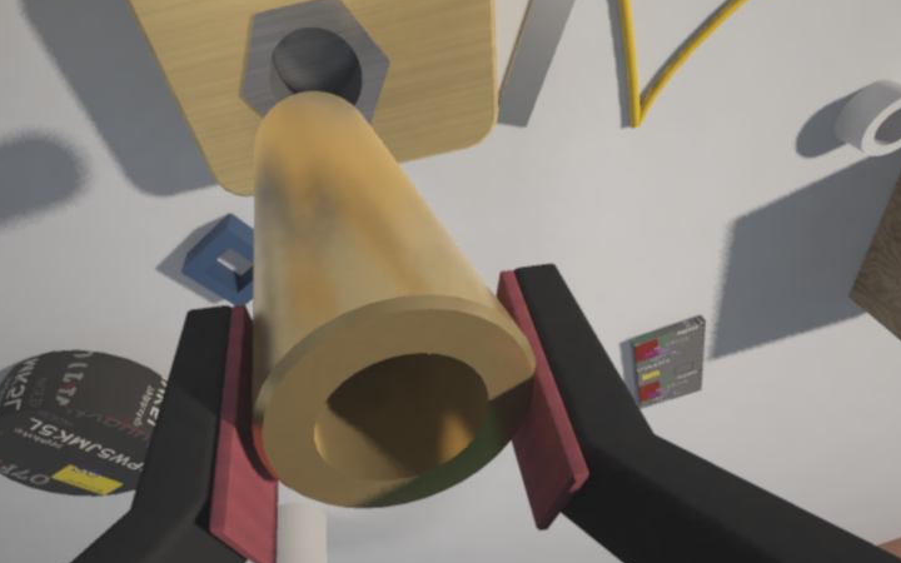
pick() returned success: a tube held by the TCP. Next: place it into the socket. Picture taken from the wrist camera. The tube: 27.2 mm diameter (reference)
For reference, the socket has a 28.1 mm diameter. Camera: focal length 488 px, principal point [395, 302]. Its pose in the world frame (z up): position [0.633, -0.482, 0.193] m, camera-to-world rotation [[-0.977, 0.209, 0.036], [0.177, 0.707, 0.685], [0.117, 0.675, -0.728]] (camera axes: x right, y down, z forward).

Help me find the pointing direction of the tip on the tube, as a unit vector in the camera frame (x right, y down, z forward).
[-0.23, -0.55, 0.80]
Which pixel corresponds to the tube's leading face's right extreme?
[375, 156]
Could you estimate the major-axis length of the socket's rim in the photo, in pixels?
100
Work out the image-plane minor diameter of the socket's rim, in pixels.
92
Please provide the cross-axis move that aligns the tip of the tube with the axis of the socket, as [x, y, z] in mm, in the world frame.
[0.2, -0.2, 0.0]
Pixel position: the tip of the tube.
[316, 155]
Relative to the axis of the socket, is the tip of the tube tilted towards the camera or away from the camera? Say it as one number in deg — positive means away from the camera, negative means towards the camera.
+9
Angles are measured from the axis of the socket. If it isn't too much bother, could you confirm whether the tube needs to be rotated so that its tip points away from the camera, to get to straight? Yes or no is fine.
No
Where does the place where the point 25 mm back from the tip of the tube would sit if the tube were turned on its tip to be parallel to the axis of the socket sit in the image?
[316, 215]
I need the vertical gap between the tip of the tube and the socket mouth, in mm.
50.2
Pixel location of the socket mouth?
[316, 79]
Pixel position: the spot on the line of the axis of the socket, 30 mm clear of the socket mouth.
[315, 119]
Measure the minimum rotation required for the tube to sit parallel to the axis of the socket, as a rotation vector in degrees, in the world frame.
[-7, 8, 0]
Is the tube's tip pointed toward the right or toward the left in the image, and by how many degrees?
Toward the left, 6°
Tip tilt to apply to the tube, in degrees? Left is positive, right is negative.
-6°
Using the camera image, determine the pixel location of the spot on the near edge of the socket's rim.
[316, 27]
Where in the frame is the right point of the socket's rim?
[362, 82]
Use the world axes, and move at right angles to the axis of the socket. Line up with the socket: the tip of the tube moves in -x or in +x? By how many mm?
0.2 mm +x
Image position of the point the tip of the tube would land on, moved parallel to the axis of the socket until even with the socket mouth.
[316, 79]
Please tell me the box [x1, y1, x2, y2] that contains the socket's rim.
[268, 27, 362, 124]
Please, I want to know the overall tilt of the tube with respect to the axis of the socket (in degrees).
11
